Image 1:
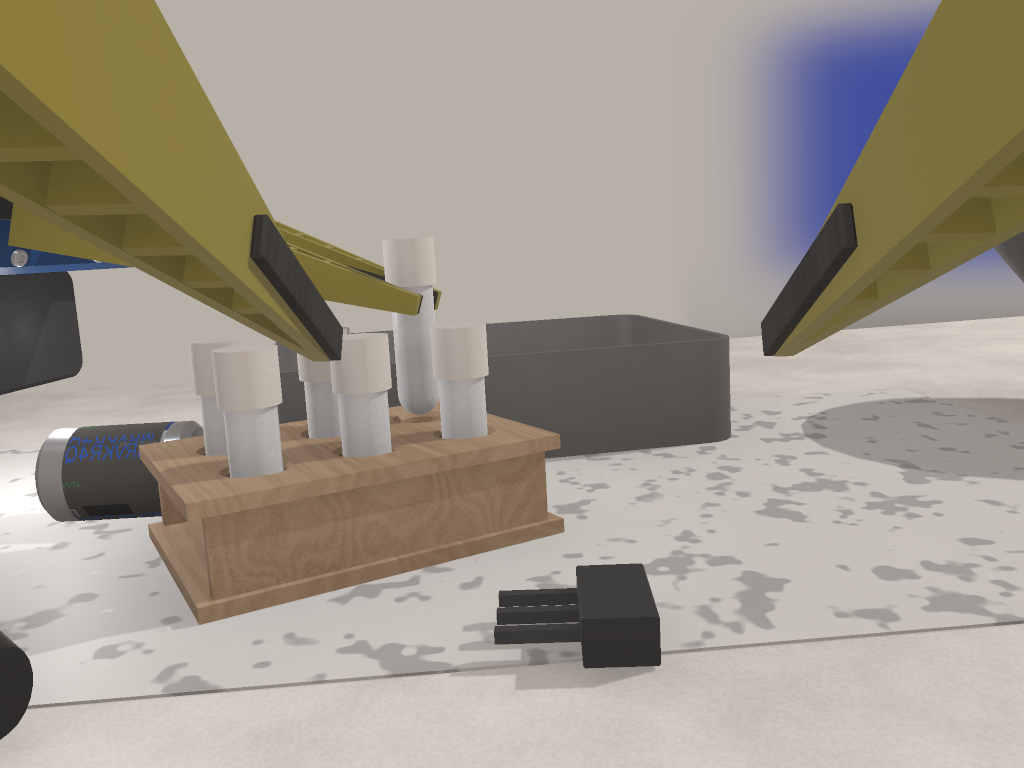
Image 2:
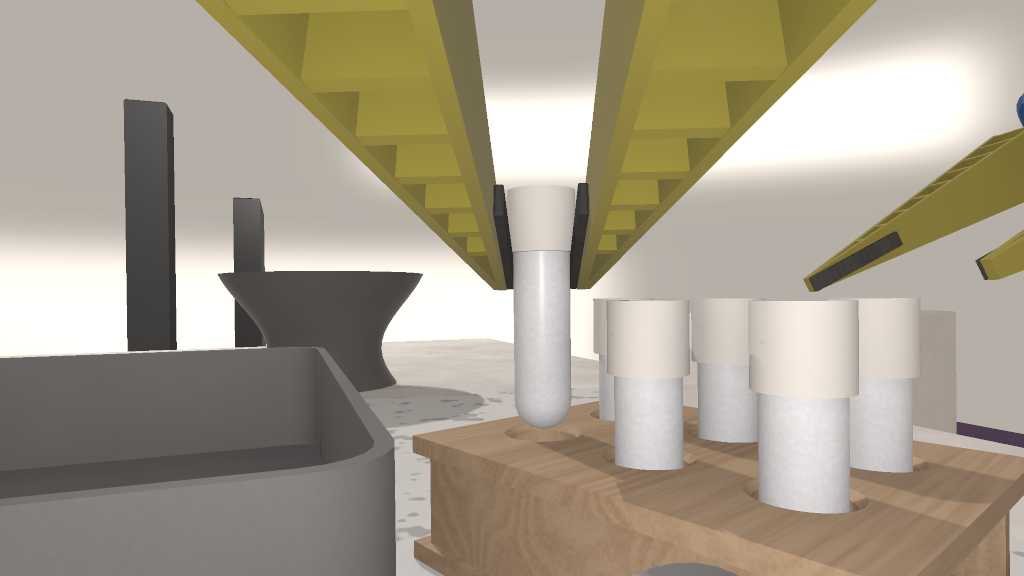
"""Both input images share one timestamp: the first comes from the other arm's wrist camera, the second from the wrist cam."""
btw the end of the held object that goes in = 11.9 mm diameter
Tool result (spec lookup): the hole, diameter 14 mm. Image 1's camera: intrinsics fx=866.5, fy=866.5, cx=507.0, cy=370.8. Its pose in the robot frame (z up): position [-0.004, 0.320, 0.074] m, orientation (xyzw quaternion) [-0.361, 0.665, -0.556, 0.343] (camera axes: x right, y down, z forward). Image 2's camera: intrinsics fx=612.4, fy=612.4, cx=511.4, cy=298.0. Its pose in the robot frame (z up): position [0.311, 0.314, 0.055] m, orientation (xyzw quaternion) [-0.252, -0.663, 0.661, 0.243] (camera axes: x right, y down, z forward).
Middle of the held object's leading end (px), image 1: (420, 413)
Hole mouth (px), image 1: (421, 417)
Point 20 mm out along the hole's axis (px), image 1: (416, 348)
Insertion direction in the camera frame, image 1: [0.05, 0.99, 0.14]
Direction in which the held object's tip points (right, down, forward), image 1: [0.06, 0.99, 0.14]
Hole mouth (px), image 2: (543, 432)
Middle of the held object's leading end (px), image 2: (543, 427)
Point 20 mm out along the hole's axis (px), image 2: (542, 337)
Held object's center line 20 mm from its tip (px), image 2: (542, 332)
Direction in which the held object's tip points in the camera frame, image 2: [0.01, 1.00, 0.01]
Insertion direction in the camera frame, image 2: [0.01, 1.00, 0.01]
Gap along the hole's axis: 1 mm
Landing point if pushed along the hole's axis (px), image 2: (543, 432)
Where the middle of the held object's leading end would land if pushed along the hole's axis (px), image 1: (420, 417)
